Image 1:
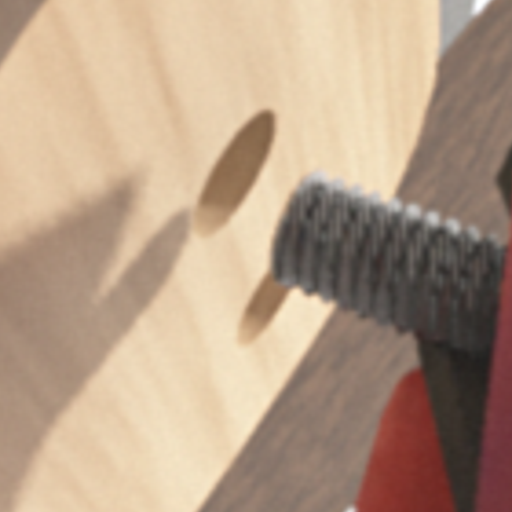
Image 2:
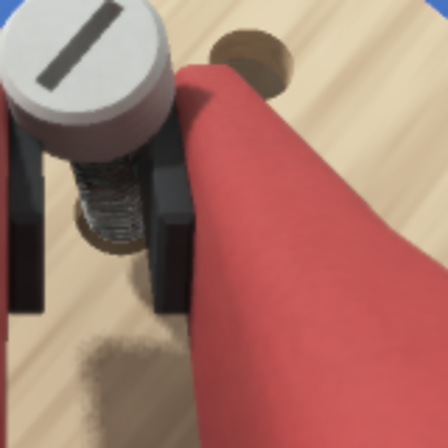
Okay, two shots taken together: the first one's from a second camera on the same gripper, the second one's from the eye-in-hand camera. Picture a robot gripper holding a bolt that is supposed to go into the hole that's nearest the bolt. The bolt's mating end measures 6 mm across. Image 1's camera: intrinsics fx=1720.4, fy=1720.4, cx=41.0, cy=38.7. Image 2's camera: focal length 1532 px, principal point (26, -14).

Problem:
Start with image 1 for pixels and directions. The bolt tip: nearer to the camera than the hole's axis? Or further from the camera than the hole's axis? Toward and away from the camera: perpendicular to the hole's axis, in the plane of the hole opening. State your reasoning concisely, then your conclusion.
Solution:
Image 1: tip at (295, 225), hole at (235, 174)
Image 2: tip at (122, 209), hole at (119, 213)
Let g be the gap along the axis, d the offset away from image 1's camera, and s the offset downward in image 1
s ≈ 0.7 mm
In image 1 it looks 3.7 mm out along the axis: 0.95 g + 0.3 d = 3.7
In image 2 it looks 0.3 mm out along the axis: 0.45 g + 0.86 d - 0.25 s = 0.3
Solving: g = 4.5 mm, d = -1.8 mm
So: Nearer
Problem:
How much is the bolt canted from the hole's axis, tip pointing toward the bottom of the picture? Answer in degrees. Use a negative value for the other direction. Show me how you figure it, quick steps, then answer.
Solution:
Tip at (295, 225)
10 mm back along its center line: (493, 303)
If it were straight, that would be at (481, 334)
The difference has a component of 33.0 px toward the top of the picture
At about 21.99 px/mm, that's 33.0 / 21.99 = 1.5 mm
Its rear end leans asin(1.5 / 10) = 9° that way, so its tip points toward the bottom of the picture
So: 9
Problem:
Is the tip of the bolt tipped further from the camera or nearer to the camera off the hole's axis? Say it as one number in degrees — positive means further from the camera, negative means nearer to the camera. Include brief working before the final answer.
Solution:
If it were straight, the bolt would be seen about 75° from end-on
It's seen about 71° from end-on
Its rear end leans 75 - 71 = 4° nearer to the camera, so its tip points further from the camera
So: 4
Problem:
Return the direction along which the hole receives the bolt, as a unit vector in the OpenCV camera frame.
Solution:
[-0.78, -0.45, 0.43]
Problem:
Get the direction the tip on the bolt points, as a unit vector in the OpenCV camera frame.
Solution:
[-0.82, -0.30, 0.48]
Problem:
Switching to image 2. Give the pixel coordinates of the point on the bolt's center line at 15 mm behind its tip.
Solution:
(98, 114)
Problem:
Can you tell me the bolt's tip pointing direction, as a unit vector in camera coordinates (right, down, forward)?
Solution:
[0.16, 0.56, 0.81]
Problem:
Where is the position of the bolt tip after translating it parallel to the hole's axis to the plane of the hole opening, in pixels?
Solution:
(119, 234)
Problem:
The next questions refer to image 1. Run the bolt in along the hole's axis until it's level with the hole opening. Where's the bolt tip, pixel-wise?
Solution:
(219, 181)
